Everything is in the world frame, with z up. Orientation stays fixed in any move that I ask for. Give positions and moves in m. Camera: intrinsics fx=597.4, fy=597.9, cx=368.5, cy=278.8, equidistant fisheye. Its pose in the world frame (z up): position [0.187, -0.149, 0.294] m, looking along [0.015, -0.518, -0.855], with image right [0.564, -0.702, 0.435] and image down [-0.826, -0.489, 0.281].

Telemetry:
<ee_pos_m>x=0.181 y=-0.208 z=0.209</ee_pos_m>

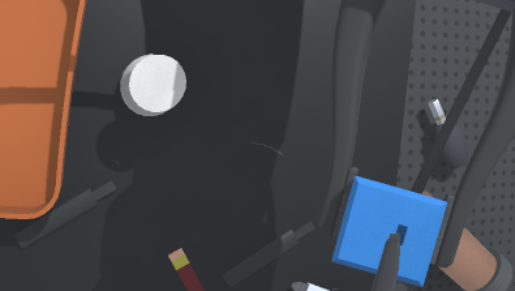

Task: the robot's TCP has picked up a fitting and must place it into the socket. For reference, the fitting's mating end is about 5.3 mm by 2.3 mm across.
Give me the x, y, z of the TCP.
x=0.181 y=-0.208 z=0.209
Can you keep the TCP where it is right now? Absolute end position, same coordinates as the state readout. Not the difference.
x=0.181 y=-0.208 z=0.209
